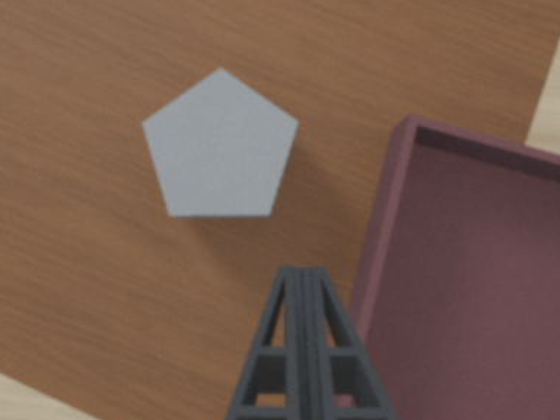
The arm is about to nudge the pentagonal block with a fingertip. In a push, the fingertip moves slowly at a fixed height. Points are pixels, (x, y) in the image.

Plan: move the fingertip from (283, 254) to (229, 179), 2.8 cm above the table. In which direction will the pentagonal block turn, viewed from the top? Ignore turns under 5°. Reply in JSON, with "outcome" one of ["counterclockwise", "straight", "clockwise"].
{"outcome": "straight"}
